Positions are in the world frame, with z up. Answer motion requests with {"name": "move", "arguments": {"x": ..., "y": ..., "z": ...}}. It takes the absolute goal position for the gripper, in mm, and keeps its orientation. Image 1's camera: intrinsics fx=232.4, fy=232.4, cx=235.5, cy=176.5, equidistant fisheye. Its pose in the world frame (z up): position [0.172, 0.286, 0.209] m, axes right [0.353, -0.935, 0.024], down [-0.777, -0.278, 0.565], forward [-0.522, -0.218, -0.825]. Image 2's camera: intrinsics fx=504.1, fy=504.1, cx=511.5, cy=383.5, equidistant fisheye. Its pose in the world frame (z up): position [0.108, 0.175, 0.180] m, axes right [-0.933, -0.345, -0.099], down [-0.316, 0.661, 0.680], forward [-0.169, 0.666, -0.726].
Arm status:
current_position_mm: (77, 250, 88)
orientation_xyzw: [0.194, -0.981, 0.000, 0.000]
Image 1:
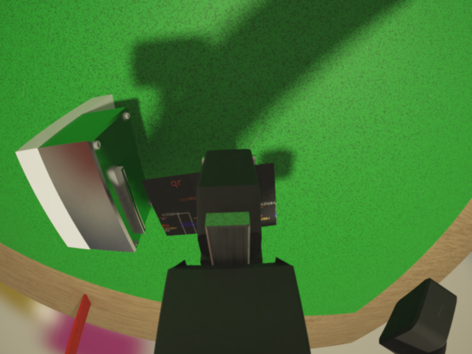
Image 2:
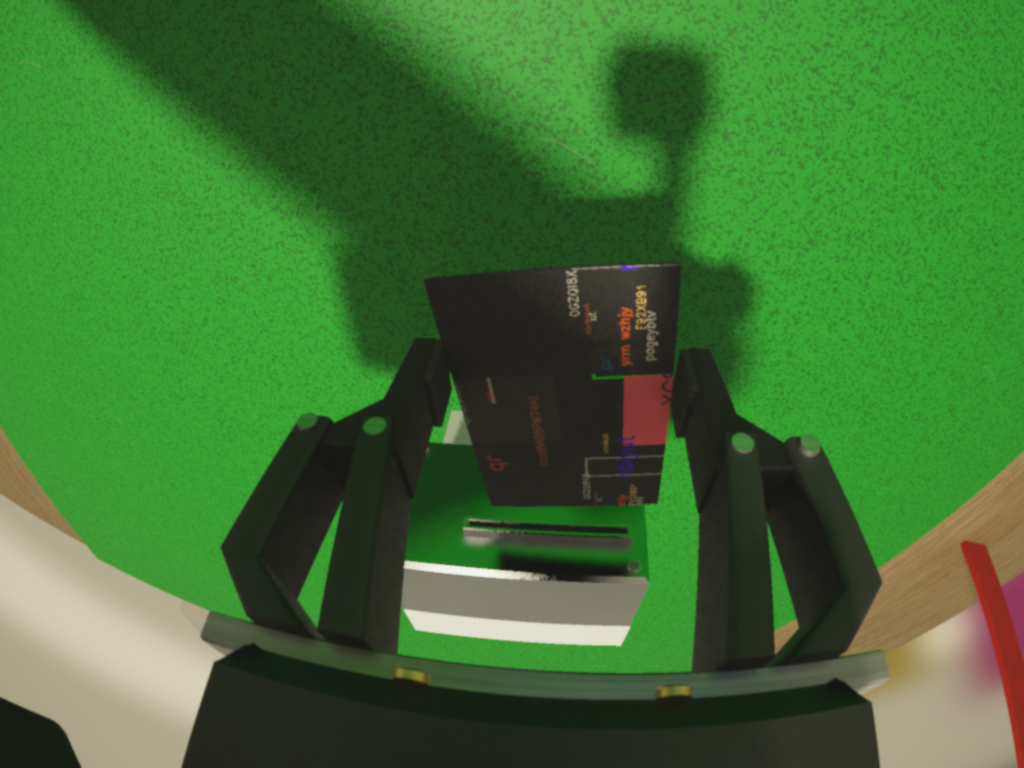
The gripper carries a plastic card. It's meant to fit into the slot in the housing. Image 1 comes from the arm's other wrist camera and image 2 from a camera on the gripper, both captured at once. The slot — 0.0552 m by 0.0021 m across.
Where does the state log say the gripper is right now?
(77, 250, 88)
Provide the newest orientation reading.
[0.194, -0.981, 0.000, 0.000]
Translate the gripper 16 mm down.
{"name": "move", "arguments": {"x": 77, "y": 250, "z": 72}}
